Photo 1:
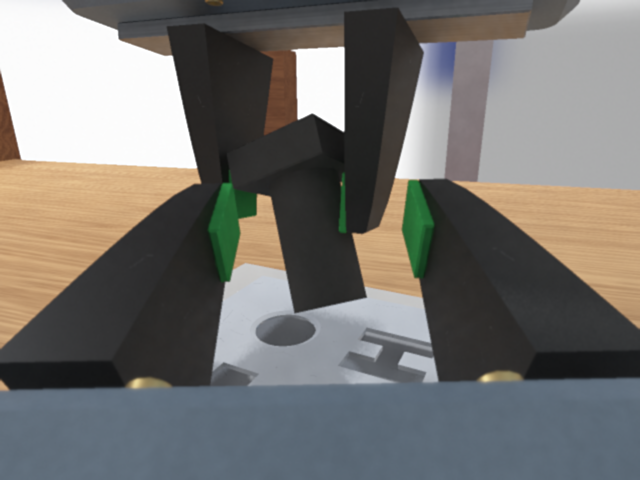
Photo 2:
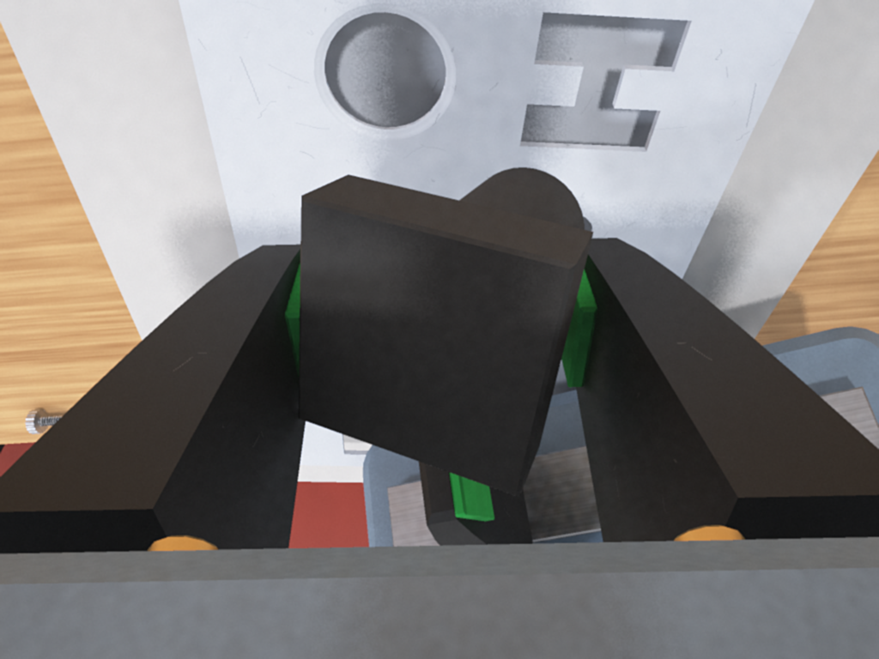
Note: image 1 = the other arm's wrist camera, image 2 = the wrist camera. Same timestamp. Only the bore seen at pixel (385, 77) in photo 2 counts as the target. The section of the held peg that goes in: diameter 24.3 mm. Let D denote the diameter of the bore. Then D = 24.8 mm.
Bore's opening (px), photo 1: [285, 327]
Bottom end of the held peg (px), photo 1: [330, 305]
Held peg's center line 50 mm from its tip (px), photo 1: [299, 162]
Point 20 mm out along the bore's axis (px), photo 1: [284, 282]
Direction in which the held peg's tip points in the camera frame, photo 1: [0.21, 0.96, -0.16]
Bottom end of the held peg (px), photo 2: [523, 228]
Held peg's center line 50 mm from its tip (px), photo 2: [431, 334]
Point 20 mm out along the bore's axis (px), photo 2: [380, 130]
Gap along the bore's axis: 24.8 mm
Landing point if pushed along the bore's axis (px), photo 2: [512, 158]
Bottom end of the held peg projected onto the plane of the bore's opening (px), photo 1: [330, 370]
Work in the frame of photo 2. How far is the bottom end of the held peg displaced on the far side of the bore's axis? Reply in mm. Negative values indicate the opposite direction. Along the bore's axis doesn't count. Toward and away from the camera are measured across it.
21.0
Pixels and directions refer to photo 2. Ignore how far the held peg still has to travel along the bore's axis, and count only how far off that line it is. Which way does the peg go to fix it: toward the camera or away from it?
Toward the camera, 21.0 mm.
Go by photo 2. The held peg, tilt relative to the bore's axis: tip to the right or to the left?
Right
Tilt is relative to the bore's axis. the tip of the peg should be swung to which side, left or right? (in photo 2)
left
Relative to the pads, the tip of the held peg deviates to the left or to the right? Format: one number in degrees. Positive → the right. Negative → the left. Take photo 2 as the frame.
21
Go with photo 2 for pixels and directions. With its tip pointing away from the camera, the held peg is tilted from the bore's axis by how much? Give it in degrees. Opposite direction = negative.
23
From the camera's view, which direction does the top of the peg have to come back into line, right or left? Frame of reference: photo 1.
Right
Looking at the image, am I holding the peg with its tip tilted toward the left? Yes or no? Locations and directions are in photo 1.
No
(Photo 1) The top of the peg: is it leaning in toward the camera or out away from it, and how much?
Out away from the camera, 28 degrees
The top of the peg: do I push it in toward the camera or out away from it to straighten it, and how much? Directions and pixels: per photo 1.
In toward the camera, 28 degrees
